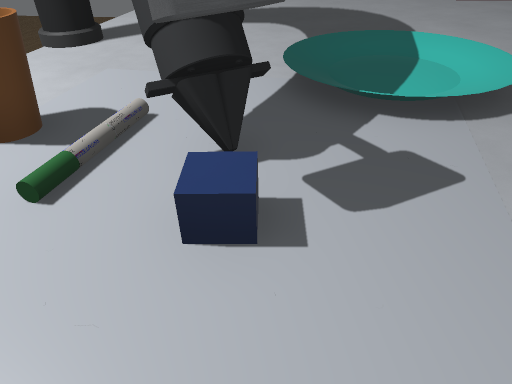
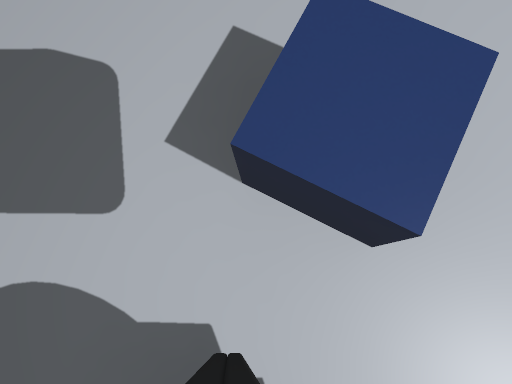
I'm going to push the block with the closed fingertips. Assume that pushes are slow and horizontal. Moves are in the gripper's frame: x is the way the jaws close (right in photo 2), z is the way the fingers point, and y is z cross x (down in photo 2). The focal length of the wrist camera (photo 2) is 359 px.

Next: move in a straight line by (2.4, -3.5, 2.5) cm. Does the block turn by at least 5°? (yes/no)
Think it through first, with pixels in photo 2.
The push goes from (229, 366) to (320, 188).
In photo 2, it goes mostly up.
The center of mass is at (349, 128). Projected to the push's height, it's at (343, 138).
The push's line passes through the center of mass.
Pushing up, through the center of mass, slides it with almost no turn.
Answer: no

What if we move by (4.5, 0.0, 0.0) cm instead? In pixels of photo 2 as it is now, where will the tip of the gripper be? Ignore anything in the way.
(420, 364)

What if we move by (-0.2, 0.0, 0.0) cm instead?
(220, 366)
